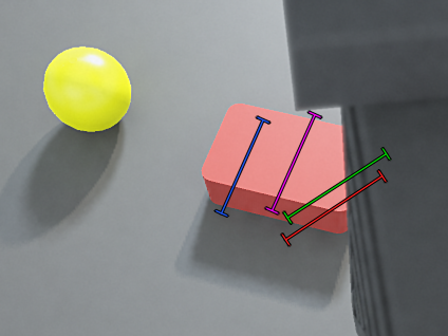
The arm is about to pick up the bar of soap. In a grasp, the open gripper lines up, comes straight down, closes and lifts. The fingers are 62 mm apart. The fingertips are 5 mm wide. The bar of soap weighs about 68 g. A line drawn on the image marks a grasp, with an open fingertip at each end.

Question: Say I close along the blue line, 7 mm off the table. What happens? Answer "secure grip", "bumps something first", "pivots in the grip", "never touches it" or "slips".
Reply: secure grip
